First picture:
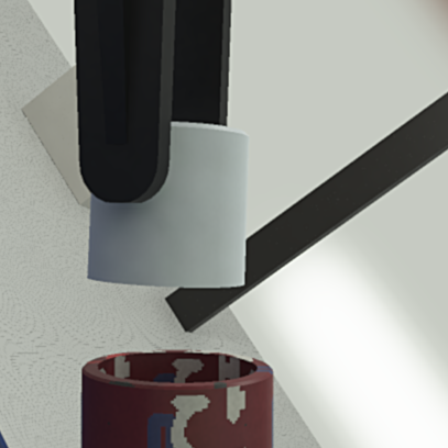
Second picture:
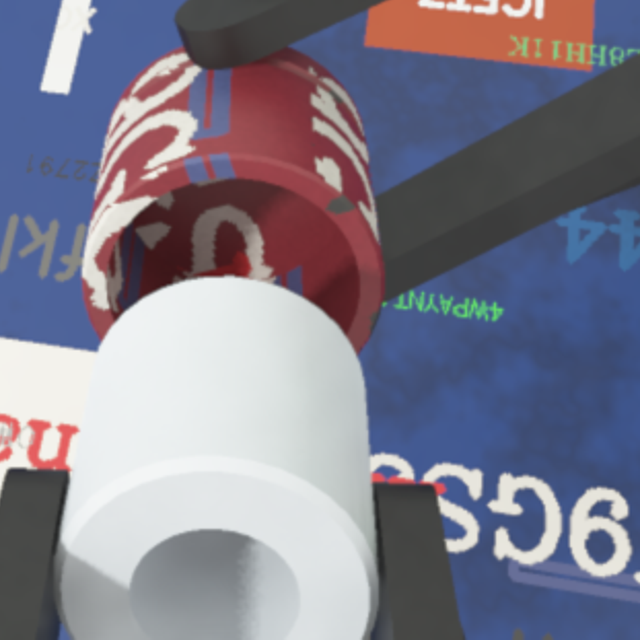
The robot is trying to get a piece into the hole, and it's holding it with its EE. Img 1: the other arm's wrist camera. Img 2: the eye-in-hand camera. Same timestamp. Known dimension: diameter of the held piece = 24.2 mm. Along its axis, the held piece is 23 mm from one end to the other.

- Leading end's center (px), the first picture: [165, 280]
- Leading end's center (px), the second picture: [227, 395]
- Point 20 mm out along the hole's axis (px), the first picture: [177, 234]
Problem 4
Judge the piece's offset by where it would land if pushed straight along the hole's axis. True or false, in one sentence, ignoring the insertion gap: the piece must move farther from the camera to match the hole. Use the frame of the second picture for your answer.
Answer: False, it must not move farther from the camera.
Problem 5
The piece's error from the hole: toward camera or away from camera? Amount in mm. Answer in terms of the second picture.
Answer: Away from camera, 2.0 mm.
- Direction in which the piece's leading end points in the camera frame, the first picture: [-0.04, 1.00, -0.05]
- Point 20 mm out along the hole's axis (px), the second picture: [229, 431]
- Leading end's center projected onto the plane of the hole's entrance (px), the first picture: [165, 364]
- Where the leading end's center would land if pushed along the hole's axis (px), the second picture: [229, 305]
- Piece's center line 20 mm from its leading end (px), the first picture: [170, 151]
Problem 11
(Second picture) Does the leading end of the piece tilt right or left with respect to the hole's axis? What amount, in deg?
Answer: Right, 1°
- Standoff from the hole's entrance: 13.0 mm
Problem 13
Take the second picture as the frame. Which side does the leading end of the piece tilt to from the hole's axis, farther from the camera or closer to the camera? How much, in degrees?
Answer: Farther, 2°
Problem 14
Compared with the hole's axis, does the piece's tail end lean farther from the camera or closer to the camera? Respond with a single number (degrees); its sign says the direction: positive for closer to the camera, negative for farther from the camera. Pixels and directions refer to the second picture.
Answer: 2
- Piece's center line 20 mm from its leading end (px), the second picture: [216, 564]
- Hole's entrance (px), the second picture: [232, 288]
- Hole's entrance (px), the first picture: [177, 365]
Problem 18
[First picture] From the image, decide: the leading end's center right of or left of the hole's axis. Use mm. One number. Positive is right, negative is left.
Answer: -1.8
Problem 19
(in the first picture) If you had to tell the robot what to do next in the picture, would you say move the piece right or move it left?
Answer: I'd say move it right.
